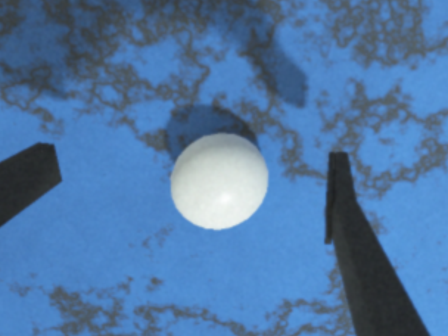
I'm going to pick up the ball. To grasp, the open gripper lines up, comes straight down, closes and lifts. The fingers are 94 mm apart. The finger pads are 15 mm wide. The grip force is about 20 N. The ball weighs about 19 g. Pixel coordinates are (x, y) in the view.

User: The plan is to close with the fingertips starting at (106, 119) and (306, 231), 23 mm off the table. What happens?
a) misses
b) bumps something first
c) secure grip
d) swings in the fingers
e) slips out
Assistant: c
